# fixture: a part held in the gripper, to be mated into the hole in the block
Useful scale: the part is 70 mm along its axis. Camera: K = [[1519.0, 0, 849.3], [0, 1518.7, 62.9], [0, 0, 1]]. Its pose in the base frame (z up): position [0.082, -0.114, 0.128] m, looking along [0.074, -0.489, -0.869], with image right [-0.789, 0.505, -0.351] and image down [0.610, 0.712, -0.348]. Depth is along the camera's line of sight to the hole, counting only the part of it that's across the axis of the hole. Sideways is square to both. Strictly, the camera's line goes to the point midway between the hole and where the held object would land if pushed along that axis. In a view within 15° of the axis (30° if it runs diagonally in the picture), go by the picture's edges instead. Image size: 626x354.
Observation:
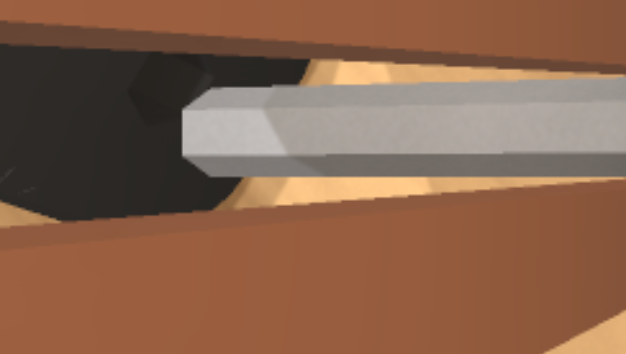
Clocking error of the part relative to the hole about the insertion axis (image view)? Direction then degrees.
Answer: CCW 18 deg

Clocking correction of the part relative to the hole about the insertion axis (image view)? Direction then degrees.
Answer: CW 18 deg

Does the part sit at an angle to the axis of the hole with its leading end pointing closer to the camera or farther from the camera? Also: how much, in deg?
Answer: 0°

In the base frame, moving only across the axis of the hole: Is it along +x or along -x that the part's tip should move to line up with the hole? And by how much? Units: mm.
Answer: 2.1 mm -x

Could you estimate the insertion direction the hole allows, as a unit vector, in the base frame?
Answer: [0.49, -0.87, 0.00]

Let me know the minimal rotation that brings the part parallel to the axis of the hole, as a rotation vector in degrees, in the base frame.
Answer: [1, 1, -23]

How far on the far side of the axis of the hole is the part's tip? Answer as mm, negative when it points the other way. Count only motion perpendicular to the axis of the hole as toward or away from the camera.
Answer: -0.4

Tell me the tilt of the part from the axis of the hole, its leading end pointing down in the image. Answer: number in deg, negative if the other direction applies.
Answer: 23

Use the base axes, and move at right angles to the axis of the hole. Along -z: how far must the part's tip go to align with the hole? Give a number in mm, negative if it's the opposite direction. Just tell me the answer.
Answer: 0.5

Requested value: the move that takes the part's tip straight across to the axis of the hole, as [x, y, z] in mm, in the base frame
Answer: [-2.1, -1.2, -0.5]

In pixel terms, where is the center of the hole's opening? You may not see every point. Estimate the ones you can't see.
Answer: (171, 84)

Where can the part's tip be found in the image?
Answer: (208, 132)

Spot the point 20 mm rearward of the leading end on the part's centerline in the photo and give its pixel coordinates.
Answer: (376, 130)

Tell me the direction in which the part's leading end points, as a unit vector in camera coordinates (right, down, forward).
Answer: [-0.94, 0.03, 0.34]

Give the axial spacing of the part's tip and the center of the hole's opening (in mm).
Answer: 8.6

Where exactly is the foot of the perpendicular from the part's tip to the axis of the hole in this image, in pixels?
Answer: (224, 112)

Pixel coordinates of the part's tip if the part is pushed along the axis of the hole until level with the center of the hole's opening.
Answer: (155, 103)
